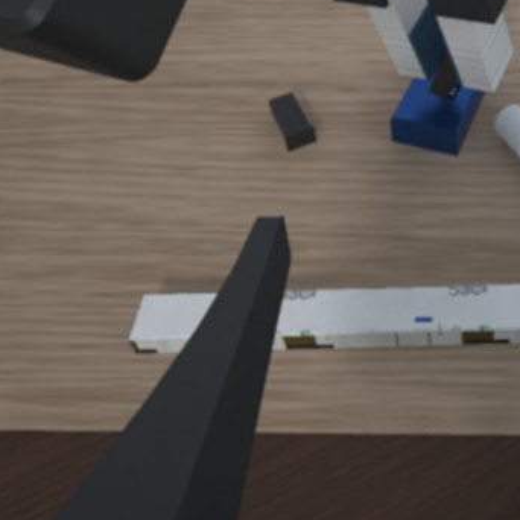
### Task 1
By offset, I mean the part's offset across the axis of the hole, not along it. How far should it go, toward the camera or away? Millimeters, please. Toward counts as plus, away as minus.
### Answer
-5.6 mm

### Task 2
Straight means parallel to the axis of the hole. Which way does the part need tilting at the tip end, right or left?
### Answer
Right

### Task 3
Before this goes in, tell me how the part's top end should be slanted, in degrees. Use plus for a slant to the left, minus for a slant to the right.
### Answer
+20°

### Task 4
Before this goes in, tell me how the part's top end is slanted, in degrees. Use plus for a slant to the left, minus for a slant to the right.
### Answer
-20°

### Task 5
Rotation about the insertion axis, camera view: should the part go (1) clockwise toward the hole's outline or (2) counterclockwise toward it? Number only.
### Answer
2

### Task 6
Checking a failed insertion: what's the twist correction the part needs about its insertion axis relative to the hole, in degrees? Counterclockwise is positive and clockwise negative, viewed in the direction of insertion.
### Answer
8°

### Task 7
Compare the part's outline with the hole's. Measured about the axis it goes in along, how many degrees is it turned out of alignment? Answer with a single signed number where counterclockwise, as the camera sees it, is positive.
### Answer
-8 degrees

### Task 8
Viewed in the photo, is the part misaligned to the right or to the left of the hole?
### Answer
Left
